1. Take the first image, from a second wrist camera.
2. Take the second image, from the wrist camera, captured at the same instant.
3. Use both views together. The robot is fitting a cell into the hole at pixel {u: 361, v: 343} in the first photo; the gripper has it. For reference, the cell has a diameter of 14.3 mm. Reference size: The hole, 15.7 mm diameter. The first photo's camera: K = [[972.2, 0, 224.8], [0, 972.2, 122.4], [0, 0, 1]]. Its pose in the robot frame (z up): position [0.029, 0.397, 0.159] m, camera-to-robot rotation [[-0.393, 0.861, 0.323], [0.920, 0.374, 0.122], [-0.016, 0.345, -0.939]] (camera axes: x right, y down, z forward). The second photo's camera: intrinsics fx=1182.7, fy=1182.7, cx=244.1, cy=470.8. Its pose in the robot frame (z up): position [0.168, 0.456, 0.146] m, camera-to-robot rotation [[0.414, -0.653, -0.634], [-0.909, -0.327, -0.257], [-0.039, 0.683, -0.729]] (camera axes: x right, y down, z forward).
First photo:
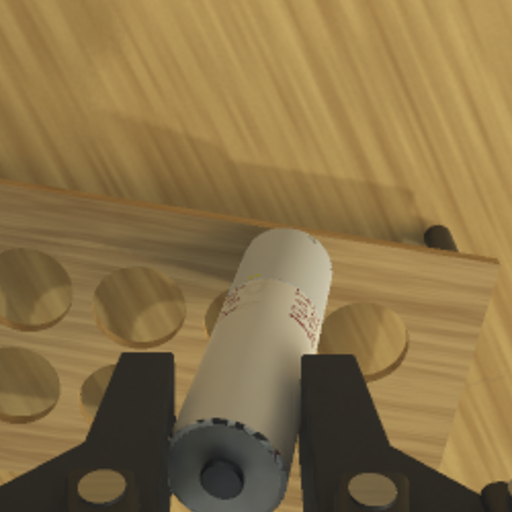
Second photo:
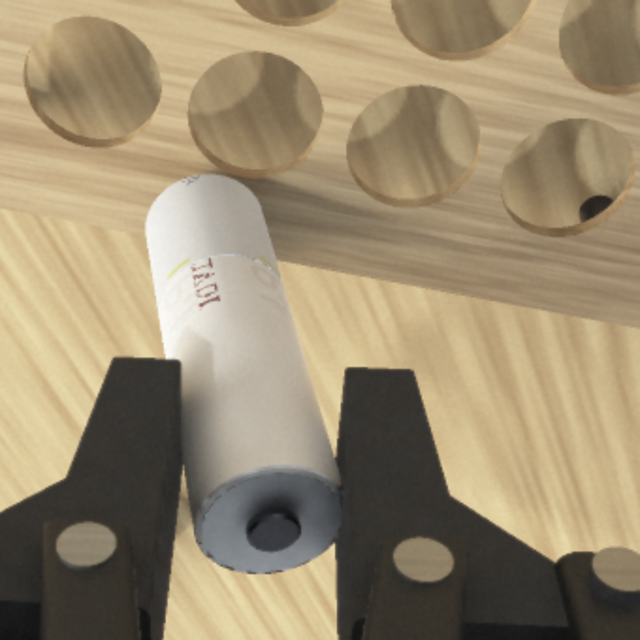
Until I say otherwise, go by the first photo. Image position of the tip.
x=287, y=267

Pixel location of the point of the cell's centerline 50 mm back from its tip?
x=223, y=474

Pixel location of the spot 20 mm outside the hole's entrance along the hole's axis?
x=377, y=418

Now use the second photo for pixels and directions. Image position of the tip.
x=204, y=225

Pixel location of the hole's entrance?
x=92, y=84

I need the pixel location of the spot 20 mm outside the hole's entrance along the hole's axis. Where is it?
x=66, y=172

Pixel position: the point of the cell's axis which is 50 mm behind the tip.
x=272, y=525

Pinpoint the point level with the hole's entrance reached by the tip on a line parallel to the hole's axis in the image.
x=206, y=211

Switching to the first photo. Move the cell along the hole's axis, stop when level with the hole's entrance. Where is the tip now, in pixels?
x=286, y=258

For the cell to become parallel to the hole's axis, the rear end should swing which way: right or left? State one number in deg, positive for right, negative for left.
+10.4

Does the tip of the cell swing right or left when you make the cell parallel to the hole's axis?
left

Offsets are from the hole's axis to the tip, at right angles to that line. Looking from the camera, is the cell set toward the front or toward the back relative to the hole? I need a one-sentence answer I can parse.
It is set toward the front.

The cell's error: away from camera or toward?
Toward the camera.

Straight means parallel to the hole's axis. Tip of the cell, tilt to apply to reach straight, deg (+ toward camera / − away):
2.7°

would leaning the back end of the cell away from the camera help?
yes

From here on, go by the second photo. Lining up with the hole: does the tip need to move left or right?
left

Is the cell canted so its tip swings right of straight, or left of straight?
Left

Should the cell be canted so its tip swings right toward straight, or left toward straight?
Right
